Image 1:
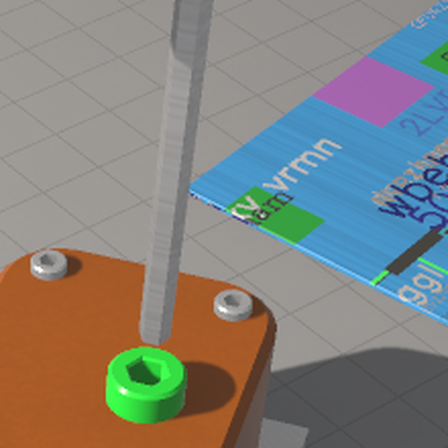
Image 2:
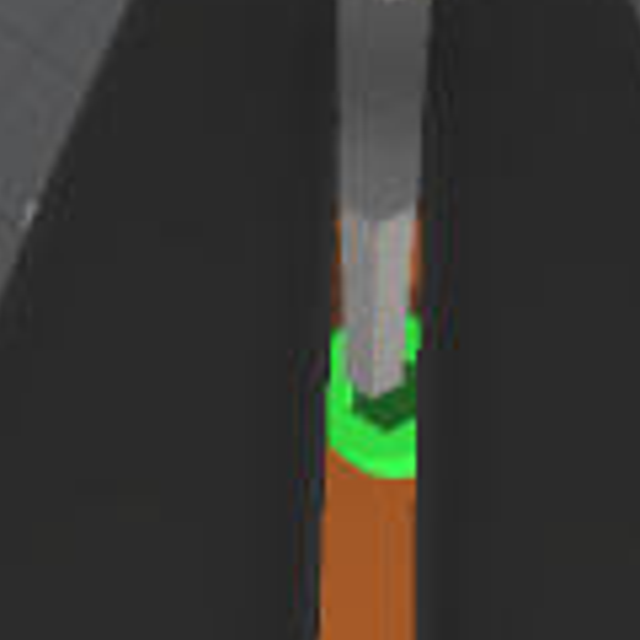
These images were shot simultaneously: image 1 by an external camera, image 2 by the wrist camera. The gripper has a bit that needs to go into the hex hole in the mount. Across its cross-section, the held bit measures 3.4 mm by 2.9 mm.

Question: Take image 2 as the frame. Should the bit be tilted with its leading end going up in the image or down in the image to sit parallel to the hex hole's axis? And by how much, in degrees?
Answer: 2° up
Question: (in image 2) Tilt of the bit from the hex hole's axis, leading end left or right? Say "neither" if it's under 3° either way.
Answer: left
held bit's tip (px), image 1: (154, 335)
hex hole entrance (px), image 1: (147, 370)
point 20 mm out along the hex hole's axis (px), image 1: (163, 217)
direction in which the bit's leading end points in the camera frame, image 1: [0.03, 0.57, 0.82]
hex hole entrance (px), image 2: (386, 386)
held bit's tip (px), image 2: (373, 366)
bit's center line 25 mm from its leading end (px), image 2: (376, 255)
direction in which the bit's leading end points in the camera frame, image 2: [0.06, 0.40, 0.92]
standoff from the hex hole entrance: 0.5 cm
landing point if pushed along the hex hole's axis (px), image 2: (384, 380)
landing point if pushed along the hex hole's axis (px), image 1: (150, 370)
